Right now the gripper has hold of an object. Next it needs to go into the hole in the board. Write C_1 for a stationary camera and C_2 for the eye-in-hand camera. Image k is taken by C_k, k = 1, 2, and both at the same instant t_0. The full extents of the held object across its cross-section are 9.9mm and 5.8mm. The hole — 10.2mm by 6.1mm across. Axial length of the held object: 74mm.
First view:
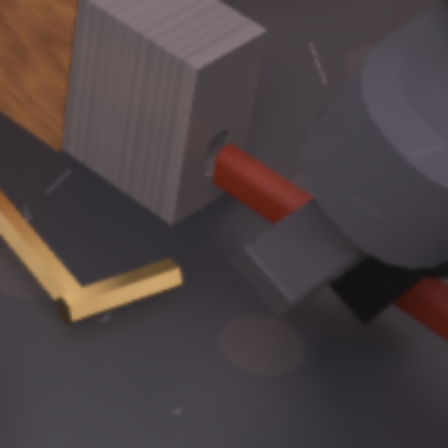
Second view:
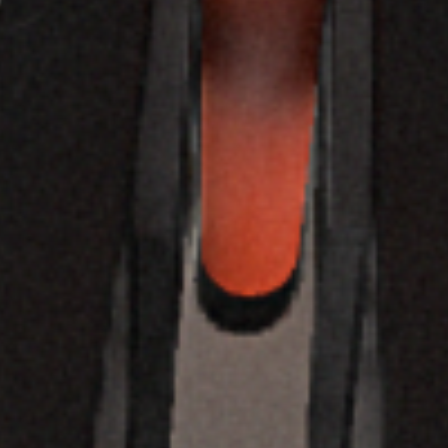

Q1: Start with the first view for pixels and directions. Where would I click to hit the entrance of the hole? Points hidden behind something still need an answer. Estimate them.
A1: (216, 153)
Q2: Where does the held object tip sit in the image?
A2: (222, 163)
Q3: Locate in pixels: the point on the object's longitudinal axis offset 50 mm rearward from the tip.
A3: (426, 299)
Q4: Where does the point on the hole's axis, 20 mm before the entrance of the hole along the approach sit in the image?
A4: (294, 205)
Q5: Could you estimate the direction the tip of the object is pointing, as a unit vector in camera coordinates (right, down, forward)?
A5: [-0.63, -0.51, 0.59]
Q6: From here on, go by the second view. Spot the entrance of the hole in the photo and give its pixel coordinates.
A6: (248, 247)
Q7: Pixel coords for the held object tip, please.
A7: (251, 215)
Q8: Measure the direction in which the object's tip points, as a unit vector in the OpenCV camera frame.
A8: [-0.07, 0.49, 0.87]
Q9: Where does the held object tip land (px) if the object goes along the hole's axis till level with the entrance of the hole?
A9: (250, 225)
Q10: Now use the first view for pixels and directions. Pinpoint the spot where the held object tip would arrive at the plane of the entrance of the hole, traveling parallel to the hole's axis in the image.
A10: (215, 158)
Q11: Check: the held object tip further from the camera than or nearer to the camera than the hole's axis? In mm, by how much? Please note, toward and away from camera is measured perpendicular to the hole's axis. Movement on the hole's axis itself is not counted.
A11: further, 0.9 mm
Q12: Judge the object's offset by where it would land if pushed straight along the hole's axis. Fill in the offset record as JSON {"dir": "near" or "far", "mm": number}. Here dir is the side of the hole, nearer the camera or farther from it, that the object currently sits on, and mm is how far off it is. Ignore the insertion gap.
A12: {"dir": "far", "mm": 0.9}
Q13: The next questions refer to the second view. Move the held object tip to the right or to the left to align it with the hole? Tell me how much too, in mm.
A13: left, 0.1 mm
